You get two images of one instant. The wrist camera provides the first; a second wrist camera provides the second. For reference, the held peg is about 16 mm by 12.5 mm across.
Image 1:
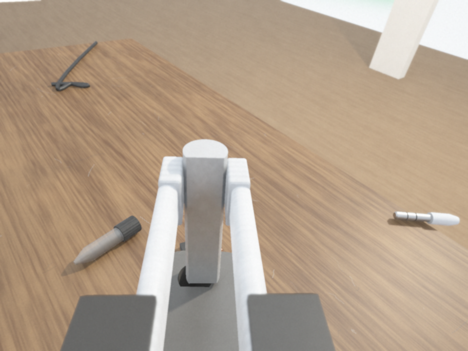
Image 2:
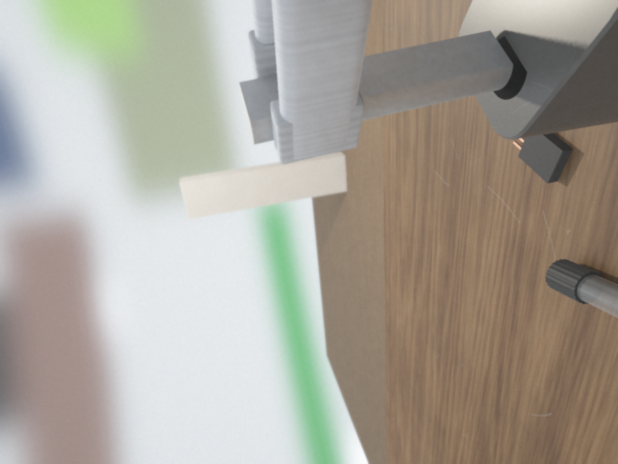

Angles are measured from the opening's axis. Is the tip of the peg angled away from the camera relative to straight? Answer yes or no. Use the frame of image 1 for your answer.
no
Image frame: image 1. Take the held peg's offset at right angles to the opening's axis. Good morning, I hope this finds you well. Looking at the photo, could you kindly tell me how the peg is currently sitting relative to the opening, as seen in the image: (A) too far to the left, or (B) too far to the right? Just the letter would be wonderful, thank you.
B
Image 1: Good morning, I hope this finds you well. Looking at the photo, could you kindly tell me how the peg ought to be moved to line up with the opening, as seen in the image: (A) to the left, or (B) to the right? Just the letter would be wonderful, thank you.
A
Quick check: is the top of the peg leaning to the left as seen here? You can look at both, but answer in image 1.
Yes.
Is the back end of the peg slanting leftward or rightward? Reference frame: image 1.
It slants leftward.
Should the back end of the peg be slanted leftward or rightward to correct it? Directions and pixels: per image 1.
It should be slanted rightward.
